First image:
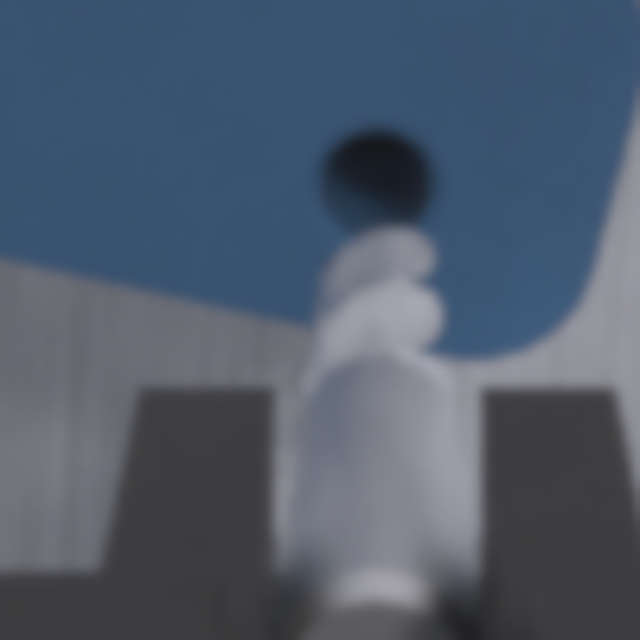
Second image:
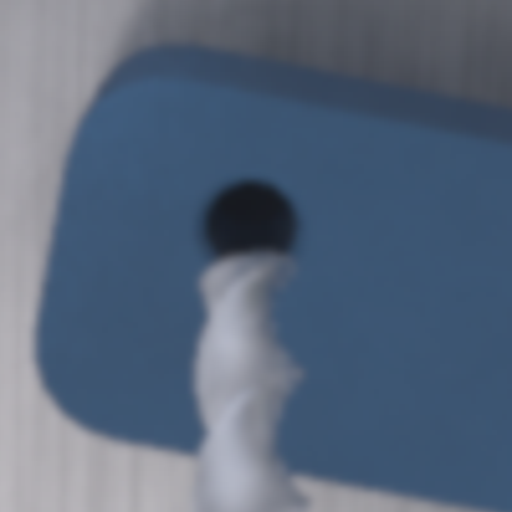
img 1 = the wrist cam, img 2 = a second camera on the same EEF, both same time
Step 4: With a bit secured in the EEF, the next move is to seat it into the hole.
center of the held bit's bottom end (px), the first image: x=377, y=265
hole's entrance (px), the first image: x=375, y=188
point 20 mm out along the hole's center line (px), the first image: x=376, y=258
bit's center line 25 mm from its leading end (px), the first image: x=377, y=321
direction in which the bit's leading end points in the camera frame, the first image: [0.00, -0.02, 1.00]
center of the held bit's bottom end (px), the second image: x=249, y=274
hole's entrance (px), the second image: x=251, y=227
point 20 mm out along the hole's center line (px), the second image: x=250, y=267
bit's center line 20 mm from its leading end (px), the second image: x=250, y=357
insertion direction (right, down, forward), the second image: [0.00, -0.25, 0.97]
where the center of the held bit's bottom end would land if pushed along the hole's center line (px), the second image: x=250, y=229
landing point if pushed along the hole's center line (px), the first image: x=376, y=186
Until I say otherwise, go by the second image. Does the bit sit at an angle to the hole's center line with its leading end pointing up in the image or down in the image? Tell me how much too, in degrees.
10° up
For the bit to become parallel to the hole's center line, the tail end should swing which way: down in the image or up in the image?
up
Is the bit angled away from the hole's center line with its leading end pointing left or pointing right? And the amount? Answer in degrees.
1° left
